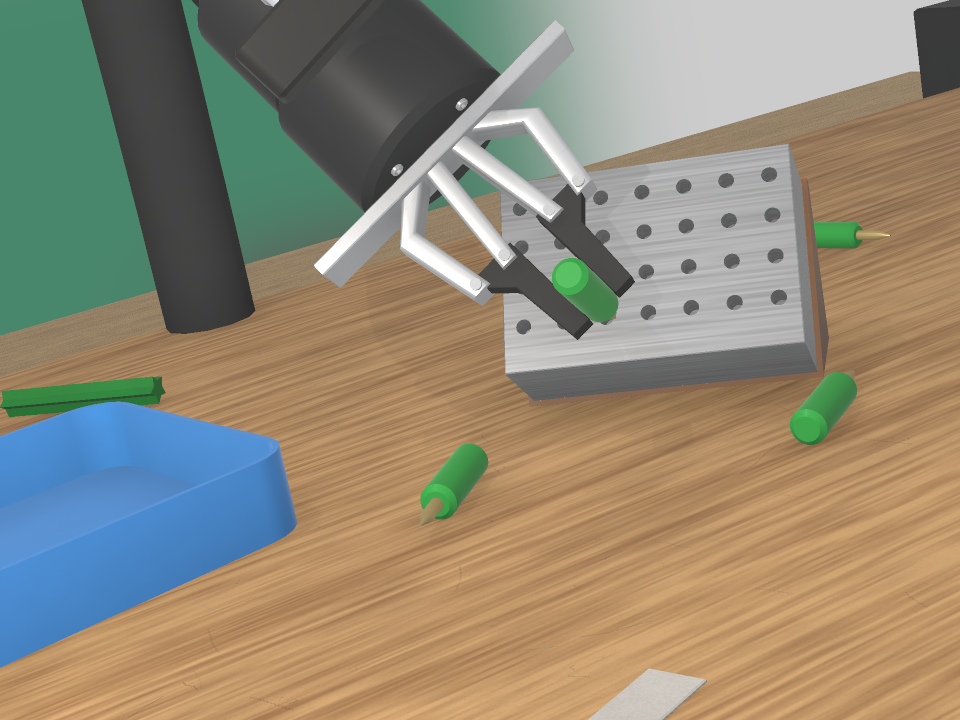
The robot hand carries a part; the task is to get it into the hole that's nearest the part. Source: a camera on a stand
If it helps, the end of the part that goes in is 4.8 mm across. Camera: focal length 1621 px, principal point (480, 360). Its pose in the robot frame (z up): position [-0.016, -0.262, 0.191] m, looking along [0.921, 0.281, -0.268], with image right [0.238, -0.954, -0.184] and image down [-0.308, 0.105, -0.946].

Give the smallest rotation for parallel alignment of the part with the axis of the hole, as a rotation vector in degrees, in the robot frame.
[1, 2, 2]
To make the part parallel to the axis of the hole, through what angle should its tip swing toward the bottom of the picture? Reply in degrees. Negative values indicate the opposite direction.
2
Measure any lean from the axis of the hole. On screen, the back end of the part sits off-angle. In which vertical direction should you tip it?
Up
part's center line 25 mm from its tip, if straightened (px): (599, 297)
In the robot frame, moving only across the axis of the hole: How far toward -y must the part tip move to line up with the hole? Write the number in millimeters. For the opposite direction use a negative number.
-4.4
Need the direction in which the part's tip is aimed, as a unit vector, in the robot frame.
[0.86, -0.05, -0.52]
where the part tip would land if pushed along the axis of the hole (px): (617, 321)
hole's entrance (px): (606, 317)
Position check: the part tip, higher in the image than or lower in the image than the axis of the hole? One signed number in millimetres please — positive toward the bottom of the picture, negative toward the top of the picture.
2.0
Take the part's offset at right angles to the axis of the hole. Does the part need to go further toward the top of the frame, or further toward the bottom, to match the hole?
Further toward the top
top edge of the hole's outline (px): (606, 309)
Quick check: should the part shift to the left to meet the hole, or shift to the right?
It should shift to the left.
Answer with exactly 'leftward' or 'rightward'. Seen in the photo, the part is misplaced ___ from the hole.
rightward
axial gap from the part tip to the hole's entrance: 4.5 mm
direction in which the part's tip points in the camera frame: [0.34, 0.22, 0.91]
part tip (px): (615, 317)
